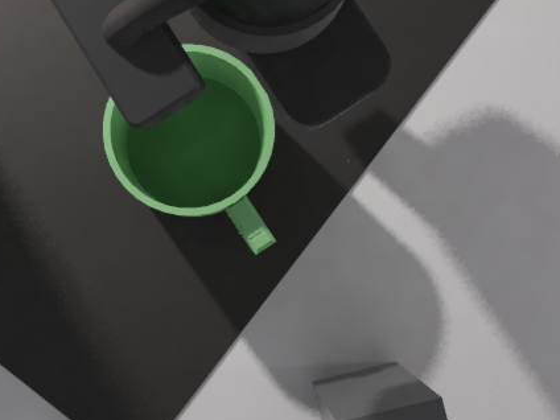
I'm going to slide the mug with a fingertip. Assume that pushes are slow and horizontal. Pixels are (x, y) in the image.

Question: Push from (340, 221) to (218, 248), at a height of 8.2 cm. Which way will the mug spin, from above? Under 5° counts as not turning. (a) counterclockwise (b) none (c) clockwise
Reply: c
